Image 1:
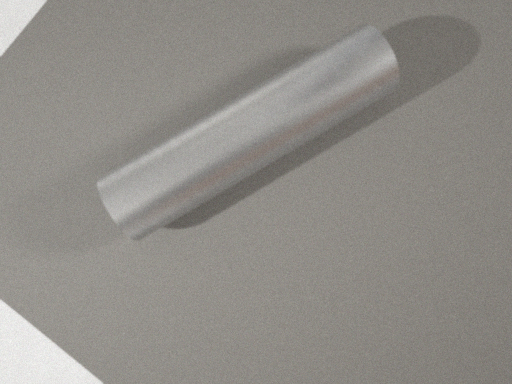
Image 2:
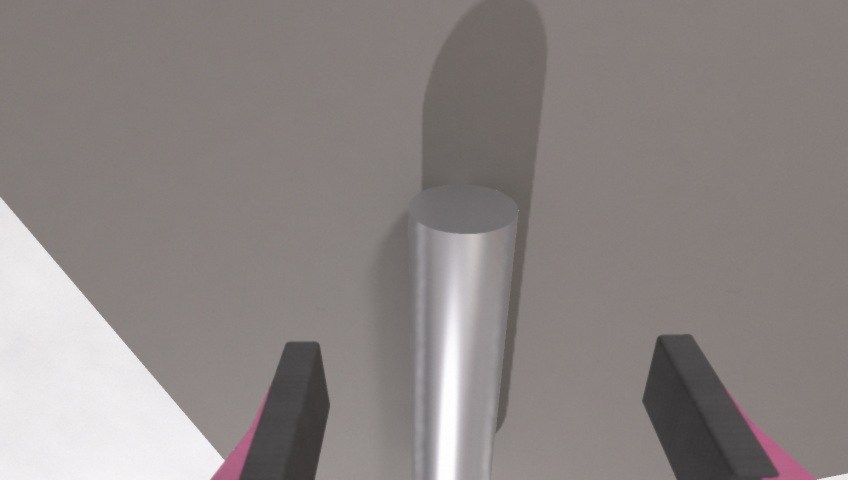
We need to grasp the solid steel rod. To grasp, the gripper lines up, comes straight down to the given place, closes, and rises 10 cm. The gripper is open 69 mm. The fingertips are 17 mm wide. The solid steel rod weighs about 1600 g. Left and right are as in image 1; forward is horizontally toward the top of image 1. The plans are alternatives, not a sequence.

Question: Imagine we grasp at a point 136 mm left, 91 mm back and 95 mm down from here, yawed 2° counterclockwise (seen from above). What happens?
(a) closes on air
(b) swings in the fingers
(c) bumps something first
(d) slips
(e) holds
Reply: b

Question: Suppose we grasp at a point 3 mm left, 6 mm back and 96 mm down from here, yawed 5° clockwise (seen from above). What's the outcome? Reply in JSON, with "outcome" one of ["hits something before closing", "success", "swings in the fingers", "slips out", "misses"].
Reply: {"outcome": "swings in the fingers"}

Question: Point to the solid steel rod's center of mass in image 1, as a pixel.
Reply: [249, 133]

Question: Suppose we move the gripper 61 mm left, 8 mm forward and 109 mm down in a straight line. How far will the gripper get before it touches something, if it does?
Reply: About 86 mm
